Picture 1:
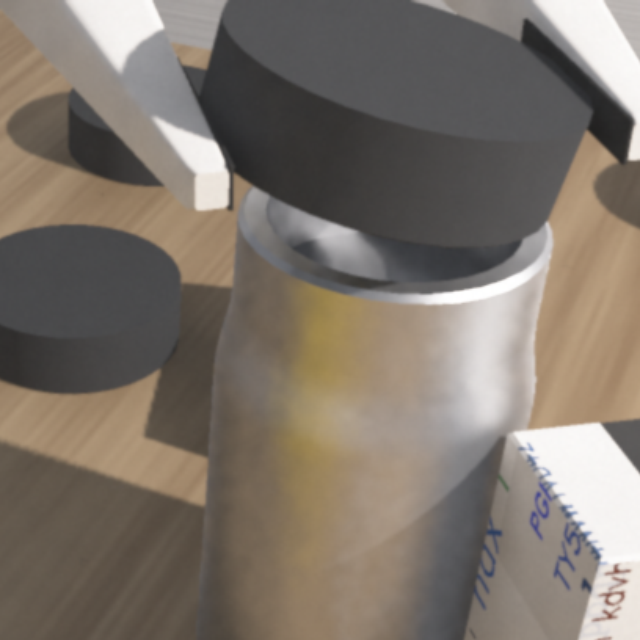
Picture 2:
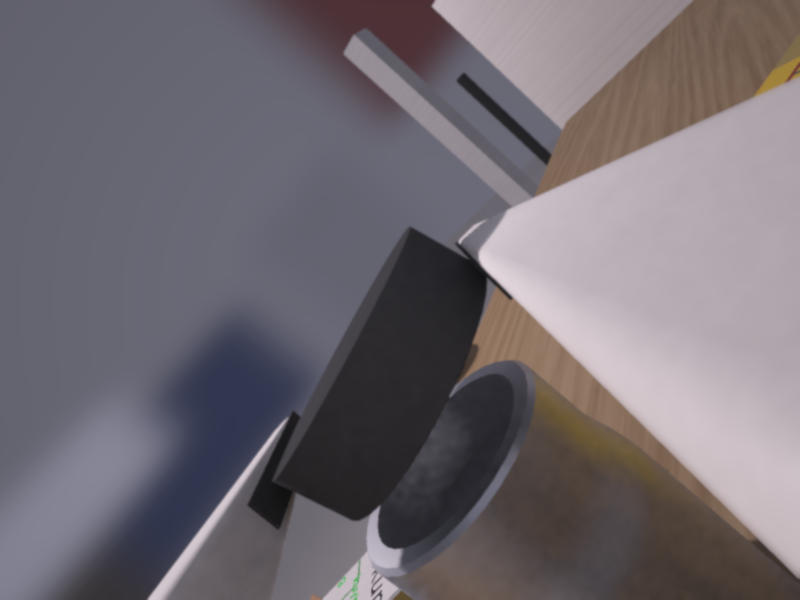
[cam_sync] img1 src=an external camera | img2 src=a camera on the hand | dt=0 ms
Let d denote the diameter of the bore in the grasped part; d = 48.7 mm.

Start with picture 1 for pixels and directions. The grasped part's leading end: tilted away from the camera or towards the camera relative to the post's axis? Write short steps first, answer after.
If it were straight, the grasped part would be seen about 64° from end-on
It's seen about 68° from end-on
Its tail end leans 68 - 64 = 4° away from the camera, so its leading end points towards the camera
Final answer: Towards

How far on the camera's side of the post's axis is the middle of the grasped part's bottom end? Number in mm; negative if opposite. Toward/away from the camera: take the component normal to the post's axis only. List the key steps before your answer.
Picture 1: leading end at (371, 156), post at (393, 216)
Picture 2: leading end at (414, 386), post at (442, 453)
Let g be the gap along the axis, d the offset away from picture 1's camera, and s the offset to the right in picture 1
s ≈ -4.5 mm
In picture 1 it looks 8.3 mm out along the axis: 0.88 g + 0.47 d + 0.01 s = 8.3
In picture 2 it looks 11.8 mm out along the axis: 0.93 g - 0.28 d + 0.24 s = 11.8
Solving: g = 12.3 mm, d = -5.2 mm
Final answer: 5.2

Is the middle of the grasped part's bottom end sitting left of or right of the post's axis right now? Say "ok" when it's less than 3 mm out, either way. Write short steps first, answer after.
Leading end at (371, 156), post at (393, 216)
Gap along the axis ≈ 12.3 mm
Pushed straight on, it lands at (361, 229)
Its miss has a component of 29.7 px left
Scale that way ≈ 6.68 px/mm
Offset = 29.7 / 6.68 = 4.4 mm
Final answer: Left

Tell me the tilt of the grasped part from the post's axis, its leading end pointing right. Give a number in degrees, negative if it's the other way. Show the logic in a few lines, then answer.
Leading end at (371, 156)
10 mm back along its center line: (392, 94)
If it were straight, that would be at (379, 93)
The difference has a component of 13.2 px right
At about 7.12 px/mm, that's 13.2 / 7.12 = 1.9 mm
Its tail end leans asin(1.9 / 10) = 11° that way, so its leading end points left
Final answer: -11
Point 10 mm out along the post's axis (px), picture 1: (401, 157)
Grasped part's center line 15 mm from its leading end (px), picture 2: (346, 350)
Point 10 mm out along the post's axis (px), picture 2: (403, 422)
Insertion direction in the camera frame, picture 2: [0.76, 0.63, 0.14]
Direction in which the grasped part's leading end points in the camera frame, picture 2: [0.87, 0.48, 0.10]
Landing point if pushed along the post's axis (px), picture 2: (461, 424)

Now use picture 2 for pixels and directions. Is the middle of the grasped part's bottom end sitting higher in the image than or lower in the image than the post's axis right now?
Higher

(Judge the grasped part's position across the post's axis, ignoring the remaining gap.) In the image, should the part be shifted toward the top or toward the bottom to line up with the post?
Toward the bottom
